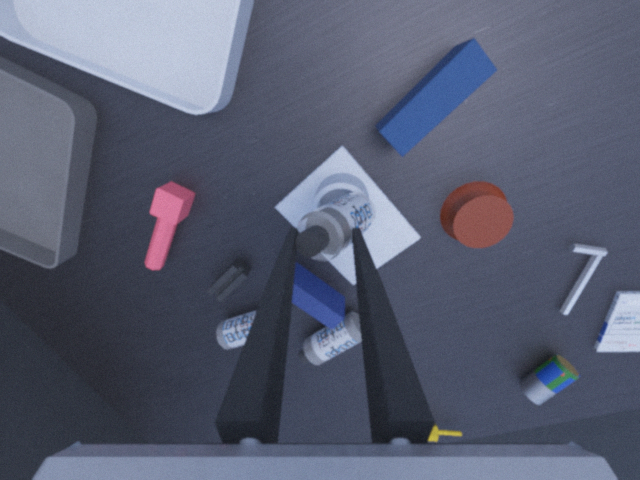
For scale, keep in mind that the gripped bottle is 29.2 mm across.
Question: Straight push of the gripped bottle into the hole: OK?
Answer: Not yet. Swing the gripped bottle's tail end 21 deg right and 7 deg away from the camera, pivoting on its leading end. Move the gripped bottle 12.0 mm left and 3.1 mm away from the camera. Then guide it straight in.
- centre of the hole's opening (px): (340, 212)
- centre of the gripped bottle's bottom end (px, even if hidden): (357, 212)
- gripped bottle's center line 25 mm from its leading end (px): (344, 220)
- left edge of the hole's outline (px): (316, 212)
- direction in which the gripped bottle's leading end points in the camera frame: [0.42, -0.30, 0.85]
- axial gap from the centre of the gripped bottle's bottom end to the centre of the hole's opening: 7.5 mm
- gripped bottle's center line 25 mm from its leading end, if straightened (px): (357, 225)
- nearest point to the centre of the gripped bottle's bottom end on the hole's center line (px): (340, 215)
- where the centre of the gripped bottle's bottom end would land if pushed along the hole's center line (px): (356, 208)
